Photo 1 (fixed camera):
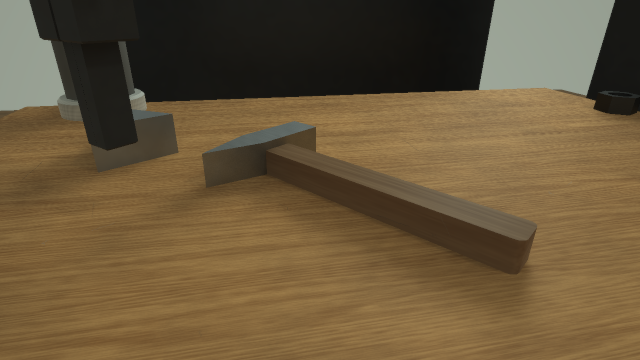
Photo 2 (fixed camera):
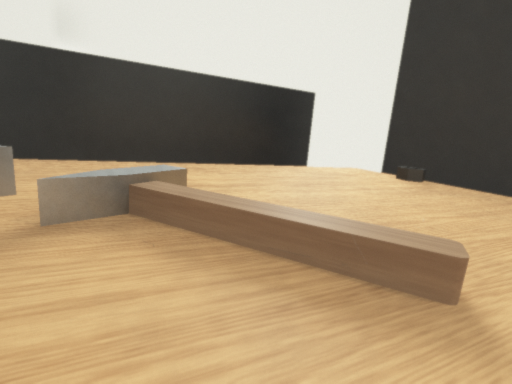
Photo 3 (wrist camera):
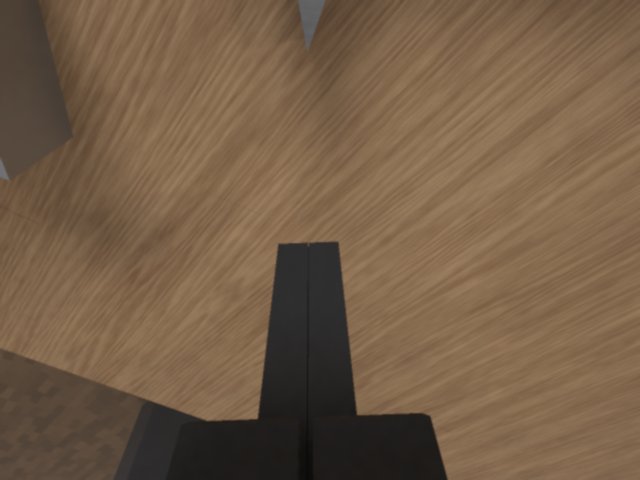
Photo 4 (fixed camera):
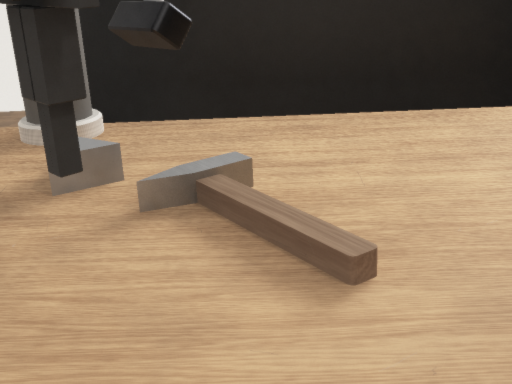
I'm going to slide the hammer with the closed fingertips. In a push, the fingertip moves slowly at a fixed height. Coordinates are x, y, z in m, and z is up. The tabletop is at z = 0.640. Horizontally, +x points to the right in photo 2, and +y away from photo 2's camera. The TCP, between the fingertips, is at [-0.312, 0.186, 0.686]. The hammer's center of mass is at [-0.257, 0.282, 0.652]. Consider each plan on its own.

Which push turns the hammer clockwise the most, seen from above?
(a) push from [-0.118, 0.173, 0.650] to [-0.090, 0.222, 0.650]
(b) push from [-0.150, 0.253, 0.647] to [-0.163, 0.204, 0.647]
(b)
